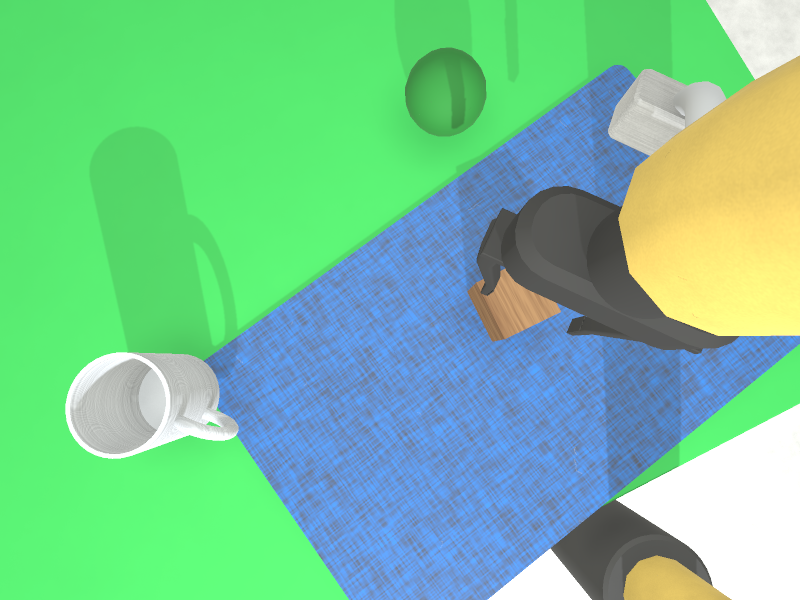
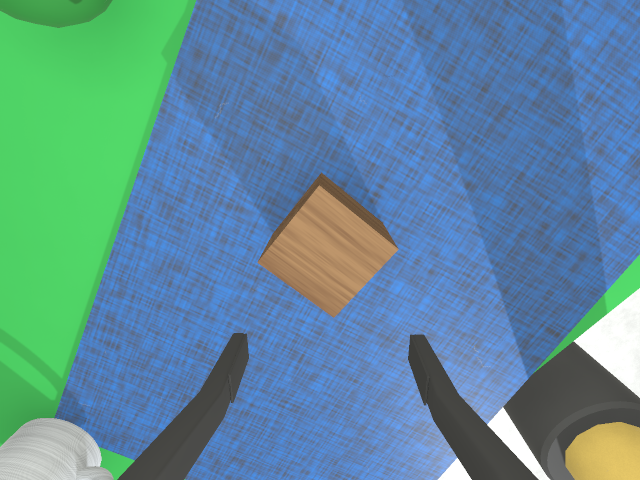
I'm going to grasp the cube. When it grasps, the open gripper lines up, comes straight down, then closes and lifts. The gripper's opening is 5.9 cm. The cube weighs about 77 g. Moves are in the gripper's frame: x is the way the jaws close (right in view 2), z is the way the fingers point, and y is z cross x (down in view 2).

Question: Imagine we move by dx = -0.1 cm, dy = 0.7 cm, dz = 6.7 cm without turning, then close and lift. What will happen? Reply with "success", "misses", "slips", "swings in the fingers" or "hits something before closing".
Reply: slips

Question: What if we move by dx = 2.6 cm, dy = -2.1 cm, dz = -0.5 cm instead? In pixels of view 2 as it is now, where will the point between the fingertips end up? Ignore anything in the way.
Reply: [406, 300]

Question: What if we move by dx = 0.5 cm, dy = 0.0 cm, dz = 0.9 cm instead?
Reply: [341, 332]

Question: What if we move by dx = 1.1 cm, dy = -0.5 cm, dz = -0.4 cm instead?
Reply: [360, 340]

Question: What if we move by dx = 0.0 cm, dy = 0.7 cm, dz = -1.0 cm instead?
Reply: [328, 381]

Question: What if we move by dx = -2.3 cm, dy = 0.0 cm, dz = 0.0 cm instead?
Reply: [264, 345]

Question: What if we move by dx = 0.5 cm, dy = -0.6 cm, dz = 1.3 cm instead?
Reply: [341, 312]

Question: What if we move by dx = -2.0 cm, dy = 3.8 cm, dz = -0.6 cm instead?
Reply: [275, 437]

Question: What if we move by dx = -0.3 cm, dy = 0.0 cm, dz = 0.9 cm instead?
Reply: [321, 332]
